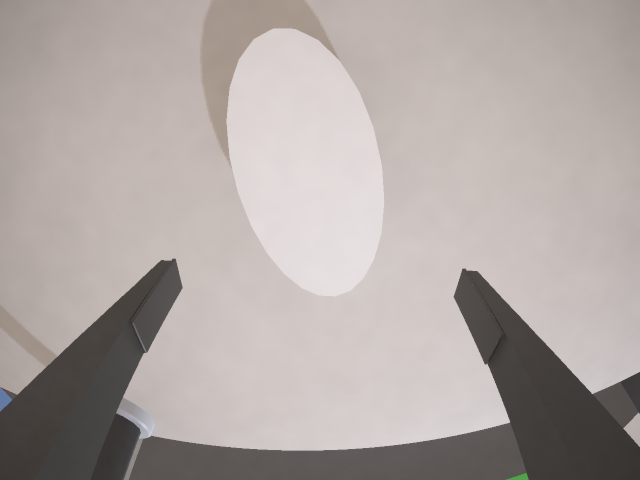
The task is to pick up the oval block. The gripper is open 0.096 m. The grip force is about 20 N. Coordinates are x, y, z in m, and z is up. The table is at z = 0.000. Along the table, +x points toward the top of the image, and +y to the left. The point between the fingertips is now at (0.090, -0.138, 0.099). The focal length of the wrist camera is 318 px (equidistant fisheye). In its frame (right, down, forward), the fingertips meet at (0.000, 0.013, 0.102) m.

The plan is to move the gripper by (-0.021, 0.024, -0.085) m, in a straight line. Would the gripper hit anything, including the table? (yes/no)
yes

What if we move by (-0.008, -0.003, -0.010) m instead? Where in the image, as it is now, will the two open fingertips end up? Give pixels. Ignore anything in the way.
(202, 276) and (451, 284)

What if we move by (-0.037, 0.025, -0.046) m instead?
(185, 279) and (366, 288)

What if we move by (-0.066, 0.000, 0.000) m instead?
(217, 386) and (420, 392)

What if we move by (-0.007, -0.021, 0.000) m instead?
(238, 292) and (500, 296)
